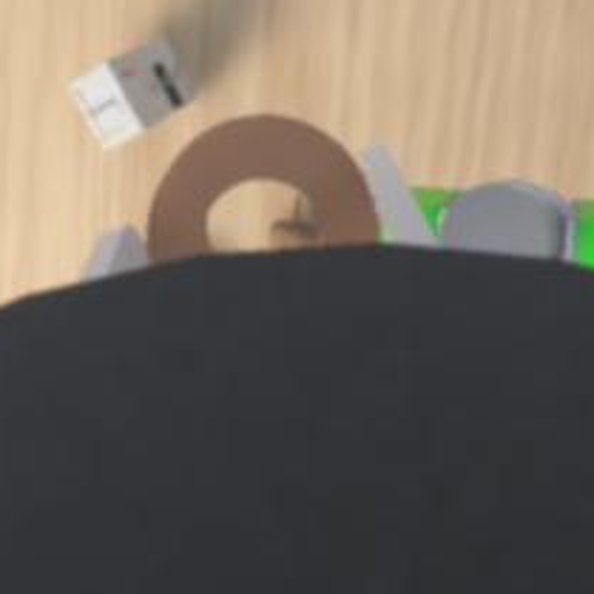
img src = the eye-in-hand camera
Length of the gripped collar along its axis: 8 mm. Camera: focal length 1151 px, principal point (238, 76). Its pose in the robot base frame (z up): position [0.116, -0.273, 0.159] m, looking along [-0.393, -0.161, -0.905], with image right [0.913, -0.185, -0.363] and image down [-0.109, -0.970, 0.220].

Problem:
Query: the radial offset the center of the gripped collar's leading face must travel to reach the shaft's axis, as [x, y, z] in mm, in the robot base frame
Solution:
[29.0, -4.1, -1.4]

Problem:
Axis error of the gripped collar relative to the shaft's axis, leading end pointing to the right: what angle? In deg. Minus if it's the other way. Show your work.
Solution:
Leading end at (263, 224)
10 mm back along its center line: (262, 243)
If it were straight, that would be at (240, 224)
The difference has a component of 20.9 px to the right
At about 7.6 px/mm, that's 20.9 / 7.6 = 2.8 mm
Its tail end leans asin(2.8 / 10) = 16° that way, so its leading end points to the left
=> -16

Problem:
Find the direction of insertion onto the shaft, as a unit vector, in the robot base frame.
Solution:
[-0.09, -0.32, -0.94]

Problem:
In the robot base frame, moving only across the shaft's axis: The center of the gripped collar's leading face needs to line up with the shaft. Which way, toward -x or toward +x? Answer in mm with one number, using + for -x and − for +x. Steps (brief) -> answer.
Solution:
Move to the right ≈ 29.3 mm, along [0.99, -0.09, -0.07]
Move toward the bottom of the picture ≈ 1.7 mm, along [-0.06, -0.94, 0.33]
x: 29.3 × 0.99 + 1.7 × -0.06 = 28.9 mm
=> -28.9

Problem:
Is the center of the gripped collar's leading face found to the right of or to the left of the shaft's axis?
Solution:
left

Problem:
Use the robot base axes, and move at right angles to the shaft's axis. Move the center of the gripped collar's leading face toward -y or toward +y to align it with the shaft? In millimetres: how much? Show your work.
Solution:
Move to the right ≈ 29.3 mm, along [0.99, -0.09, -0.07]
Move toward the bottom of the picture ≈ 1.7 mm, along [-0.06, -0.94, 0.33]
y: 29.3 × -0.09 + 1.7 × -0.94 = -4.2 mm
=> 4.2 mm -y

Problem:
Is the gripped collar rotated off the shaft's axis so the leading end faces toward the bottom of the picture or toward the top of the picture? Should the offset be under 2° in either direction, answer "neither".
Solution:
up

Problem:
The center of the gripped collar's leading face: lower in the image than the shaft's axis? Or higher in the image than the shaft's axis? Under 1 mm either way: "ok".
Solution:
higher

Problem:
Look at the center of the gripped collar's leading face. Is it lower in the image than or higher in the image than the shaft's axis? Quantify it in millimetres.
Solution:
1.7 mm higher
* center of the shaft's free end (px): (493, 237)
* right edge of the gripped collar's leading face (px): (375, 216)
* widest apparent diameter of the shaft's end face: 110 px
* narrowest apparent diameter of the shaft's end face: 106 px
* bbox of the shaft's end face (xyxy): [440, 183, 548, 291]
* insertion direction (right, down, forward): [0.32, 0.12, 0.94]

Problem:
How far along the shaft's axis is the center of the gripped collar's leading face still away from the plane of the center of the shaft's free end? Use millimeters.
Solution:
Unclear when looking along the axis: about 0 to 14 mm. A look from the side would help.
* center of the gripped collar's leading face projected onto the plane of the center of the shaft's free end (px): (278, 223)
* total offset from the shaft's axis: 29.4 mm
